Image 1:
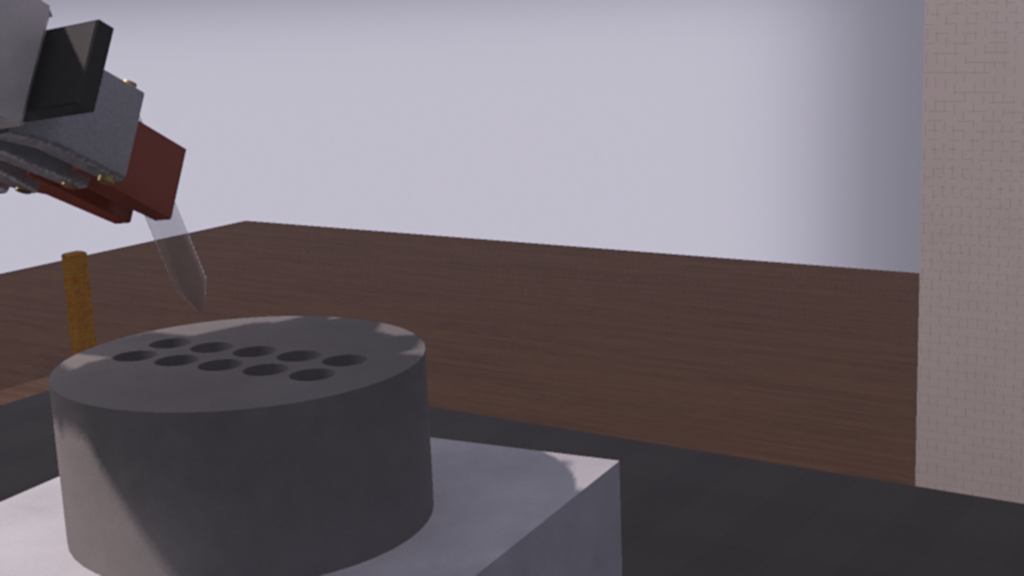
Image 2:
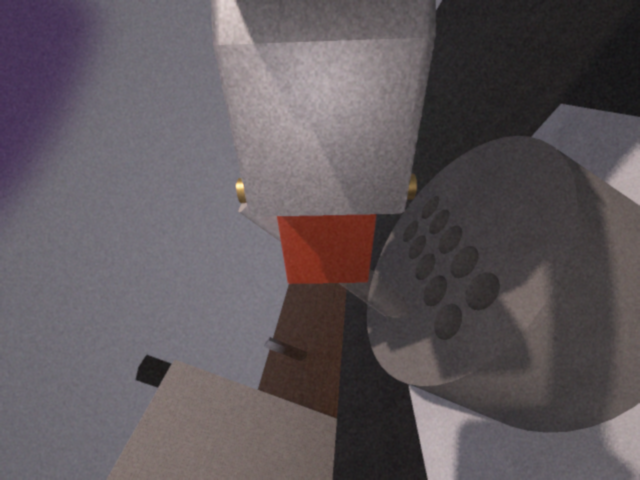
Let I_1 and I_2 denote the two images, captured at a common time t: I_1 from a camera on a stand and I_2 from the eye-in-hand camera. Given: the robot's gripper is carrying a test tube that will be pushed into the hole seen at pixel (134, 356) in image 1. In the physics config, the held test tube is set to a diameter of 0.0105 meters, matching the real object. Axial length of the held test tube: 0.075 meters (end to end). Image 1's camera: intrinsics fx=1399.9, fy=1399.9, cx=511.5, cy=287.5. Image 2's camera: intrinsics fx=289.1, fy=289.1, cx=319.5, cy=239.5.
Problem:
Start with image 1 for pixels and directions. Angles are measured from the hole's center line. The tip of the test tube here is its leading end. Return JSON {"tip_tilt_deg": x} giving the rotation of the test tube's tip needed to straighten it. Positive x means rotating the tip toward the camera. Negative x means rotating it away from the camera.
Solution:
{"tip_tilt_deg": 7}
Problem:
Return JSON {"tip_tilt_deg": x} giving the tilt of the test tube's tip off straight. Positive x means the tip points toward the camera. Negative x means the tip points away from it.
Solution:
{"tip_tilt_deg": -7}
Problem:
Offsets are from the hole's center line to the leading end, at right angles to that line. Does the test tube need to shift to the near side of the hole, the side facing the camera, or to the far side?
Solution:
near
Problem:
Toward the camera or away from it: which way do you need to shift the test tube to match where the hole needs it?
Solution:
Toward
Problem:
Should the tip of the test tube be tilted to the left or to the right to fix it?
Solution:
The tip should be tilted to the left.
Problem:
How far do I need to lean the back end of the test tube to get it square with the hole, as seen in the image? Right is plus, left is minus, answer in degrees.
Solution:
16°
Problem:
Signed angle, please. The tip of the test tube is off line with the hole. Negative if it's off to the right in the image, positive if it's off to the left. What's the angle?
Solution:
-16°
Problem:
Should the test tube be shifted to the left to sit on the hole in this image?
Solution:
Yes
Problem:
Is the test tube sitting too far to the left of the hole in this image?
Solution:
No
